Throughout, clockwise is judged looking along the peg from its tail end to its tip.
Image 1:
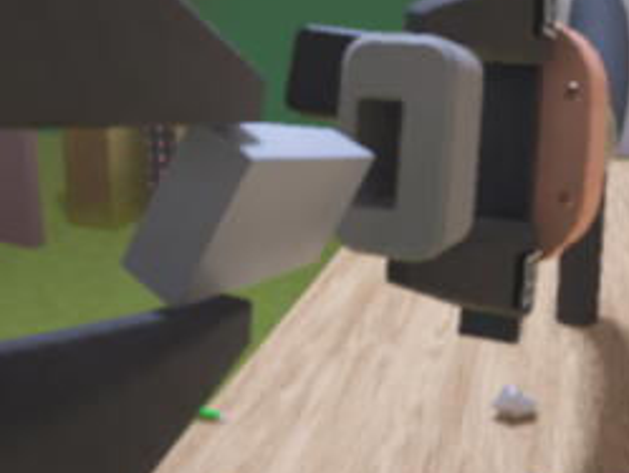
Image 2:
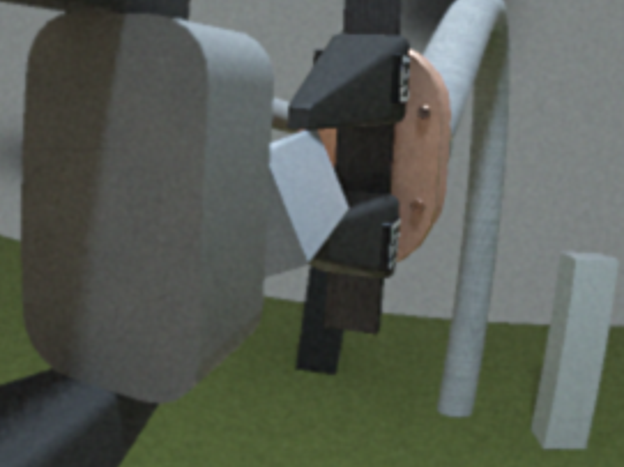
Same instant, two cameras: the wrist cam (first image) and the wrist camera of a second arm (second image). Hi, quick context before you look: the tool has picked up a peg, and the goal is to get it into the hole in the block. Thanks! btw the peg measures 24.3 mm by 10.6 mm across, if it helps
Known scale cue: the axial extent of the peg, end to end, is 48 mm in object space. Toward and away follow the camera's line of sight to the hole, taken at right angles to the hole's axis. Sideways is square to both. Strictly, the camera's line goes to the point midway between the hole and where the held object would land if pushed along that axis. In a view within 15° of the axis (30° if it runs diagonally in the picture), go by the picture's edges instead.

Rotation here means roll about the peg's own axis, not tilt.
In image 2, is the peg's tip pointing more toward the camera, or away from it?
toward
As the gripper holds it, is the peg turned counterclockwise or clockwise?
clockwise
